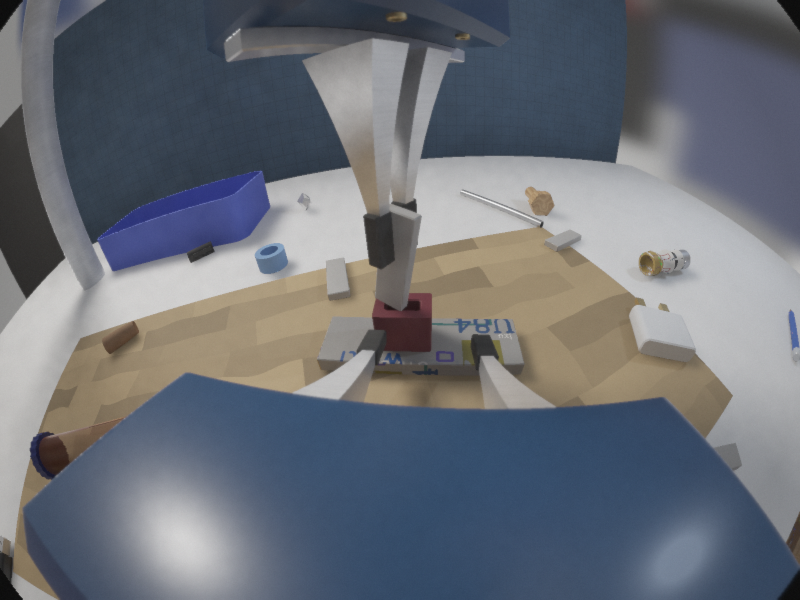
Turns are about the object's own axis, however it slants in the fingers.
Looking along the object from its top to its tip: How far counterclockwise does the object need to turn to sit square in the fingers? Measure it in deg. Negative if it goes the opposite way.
-5
